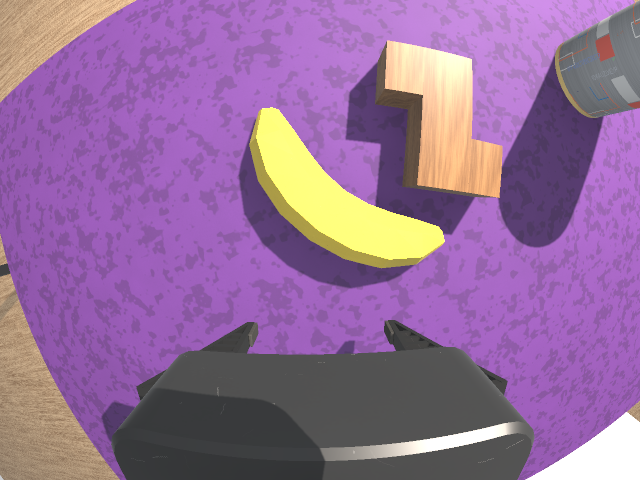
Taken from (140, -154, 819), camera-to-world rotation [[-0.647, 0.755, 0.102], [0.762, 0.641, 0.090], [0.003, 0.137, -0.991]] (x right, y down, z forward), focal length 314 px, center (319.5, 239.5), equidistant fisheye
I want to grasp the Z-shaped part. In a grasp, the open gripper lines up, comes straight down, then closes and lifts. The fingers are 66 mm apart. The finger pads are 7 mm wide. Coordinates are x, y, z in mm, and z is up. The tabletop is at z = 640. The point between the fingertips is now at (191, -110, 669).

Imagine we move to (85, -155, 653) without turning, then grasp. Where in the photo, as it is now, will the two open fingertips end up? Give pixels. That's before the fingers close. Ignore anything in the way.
(322, 118) and (439, 123)

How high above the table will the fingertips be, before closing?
13 mm

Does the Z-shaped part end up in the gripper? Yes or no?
No

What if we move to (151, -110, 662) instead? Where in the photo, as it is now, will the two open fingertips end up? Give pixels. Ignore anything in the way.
(307, 269) and (430, 266)

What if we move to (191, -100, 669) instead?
(272, 339) and (396, 336)
